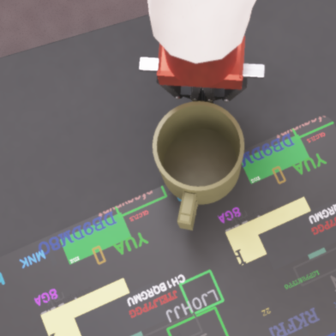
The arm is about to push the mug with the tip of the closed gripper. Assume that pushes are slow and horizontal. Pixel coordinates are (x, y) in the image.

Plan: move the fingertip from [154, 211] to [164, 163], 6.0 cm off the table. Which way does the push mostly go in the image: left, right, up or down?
up

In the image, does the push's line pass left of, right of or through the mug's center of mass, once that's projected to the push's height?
Left of it

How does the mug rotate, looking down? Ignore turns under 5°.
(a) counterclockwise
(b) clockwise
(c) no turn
b
